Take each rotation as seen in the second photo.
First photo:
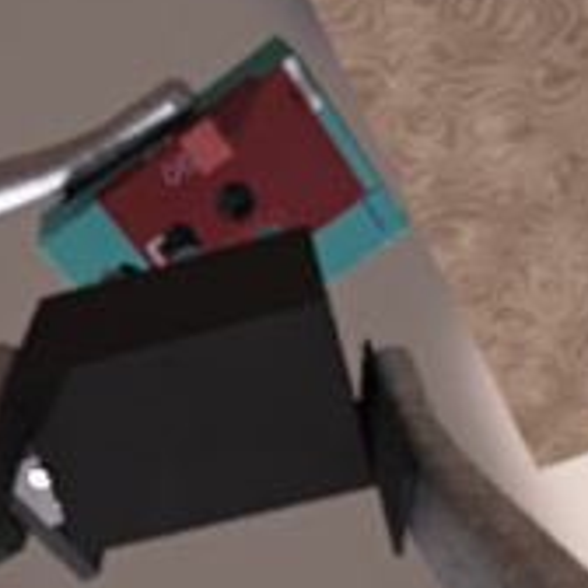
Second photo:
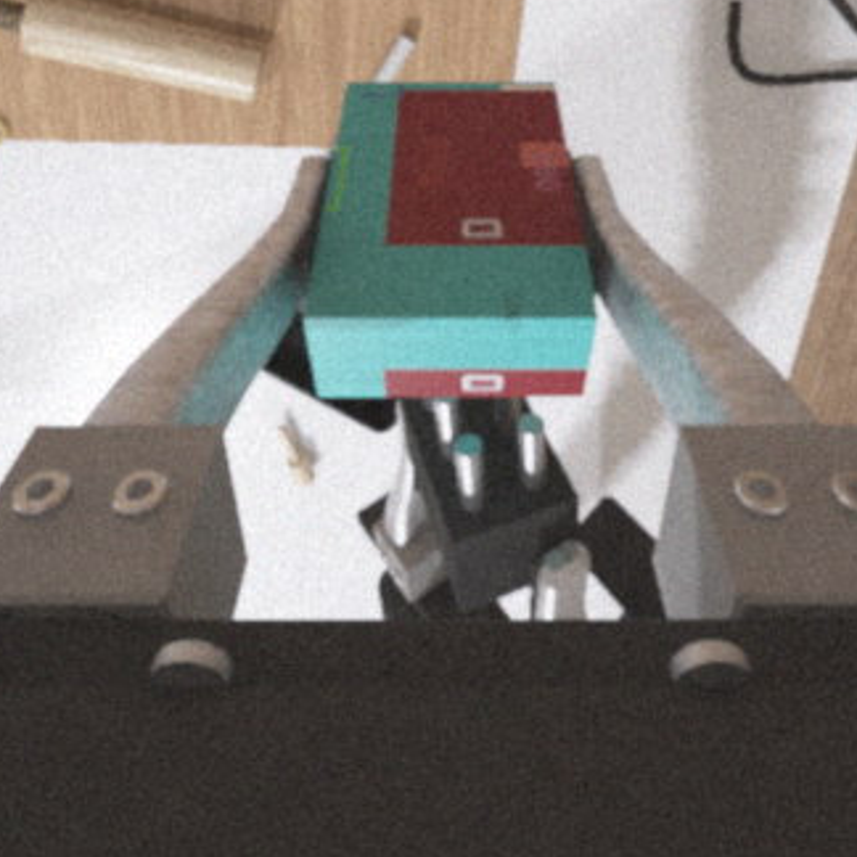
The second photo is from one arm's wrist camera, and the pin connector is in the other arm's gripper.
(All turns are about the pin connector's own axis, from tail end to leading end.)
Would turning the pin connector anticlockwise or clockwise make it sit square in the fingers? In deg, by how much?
Anticlockwise, 17 degrees
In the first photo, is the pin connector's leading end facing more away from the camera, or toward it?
Away
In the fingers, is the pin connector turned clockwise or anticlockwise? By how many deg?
Clockwise, 17 degrees
